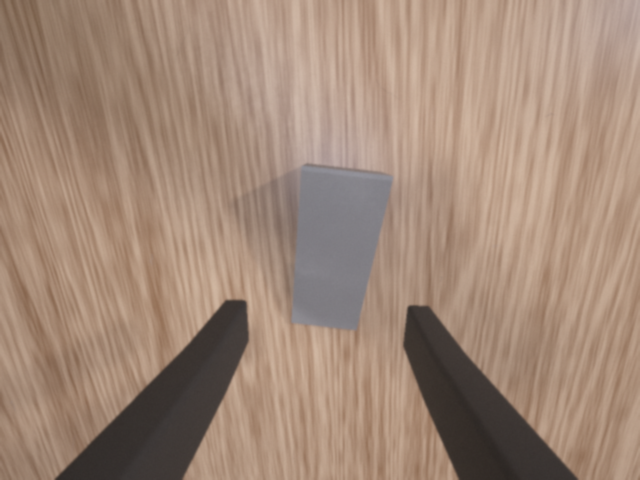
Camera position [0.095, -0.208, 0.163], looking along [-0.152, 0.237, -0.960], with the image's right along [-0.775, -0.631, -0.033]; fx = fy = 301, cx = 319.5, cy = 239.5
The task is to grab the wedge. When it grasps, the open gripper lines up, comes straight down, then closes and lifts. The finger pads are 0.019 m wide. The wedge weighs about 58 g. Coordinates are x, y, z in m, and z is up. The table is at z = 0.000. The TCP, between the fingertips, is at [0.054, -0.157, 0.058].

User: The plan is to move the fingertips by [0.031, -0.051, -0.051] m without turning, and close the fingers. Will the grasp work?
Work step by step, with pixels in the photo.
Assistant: Open fingertips: [283, 163] and [407, 166]
Their height above the table: 0.008 m
Way in: clear.
The fingers overlap it by 0.023 m from their tips.
Width at the pads: 0.040 m
Once gripped, the pads press on it head-on.
Weight: about 58 g
Center of mass: [336, 234], 0.032 m horizontally from the middle of where it's gripped
The pads can hold that.
Answer: Yes
